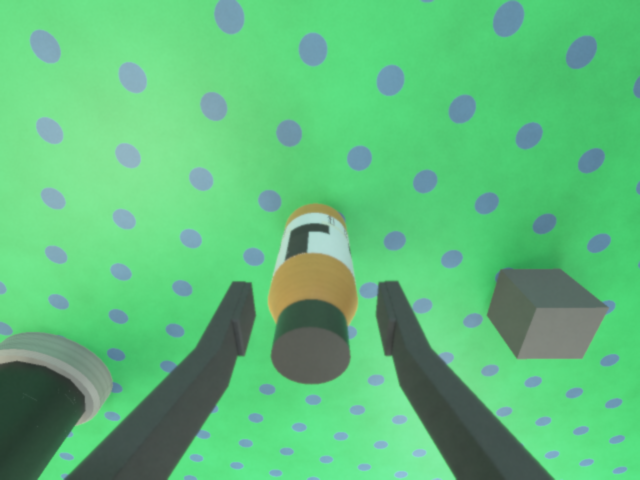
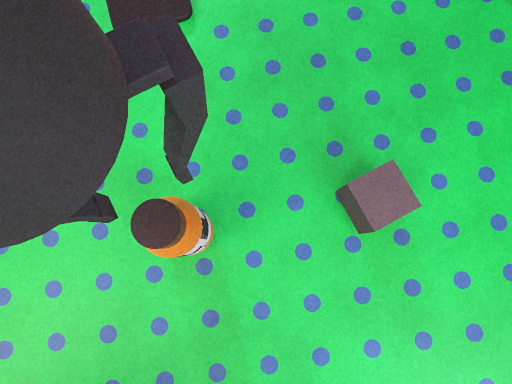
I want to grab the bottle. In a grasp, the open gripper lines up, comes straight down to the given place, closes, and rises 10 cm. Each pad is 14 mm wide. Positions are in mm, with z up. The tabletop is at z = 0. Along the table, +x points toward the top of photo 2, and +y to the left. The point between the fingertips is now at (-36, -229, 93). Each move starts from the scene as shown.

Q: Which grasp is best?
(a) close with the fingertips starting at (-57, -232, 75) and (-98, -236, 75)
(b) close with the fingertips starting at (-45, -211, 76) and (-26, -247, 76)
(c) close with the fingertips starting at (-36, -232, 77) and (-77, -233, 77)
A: (c)
